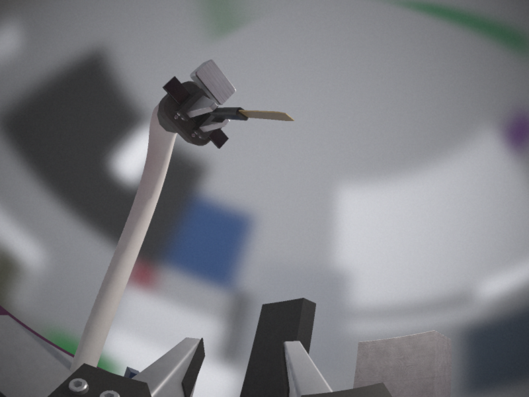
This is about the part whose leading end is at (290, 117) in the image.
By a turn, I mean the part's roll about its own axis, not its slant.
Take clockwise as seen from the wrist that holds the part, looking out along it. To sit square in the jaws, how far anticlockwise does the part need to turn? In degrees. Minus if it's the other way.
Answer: 18

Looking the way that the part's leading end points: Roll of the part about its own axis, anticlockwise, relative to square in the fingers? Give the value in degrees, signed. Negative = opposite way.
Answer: -18
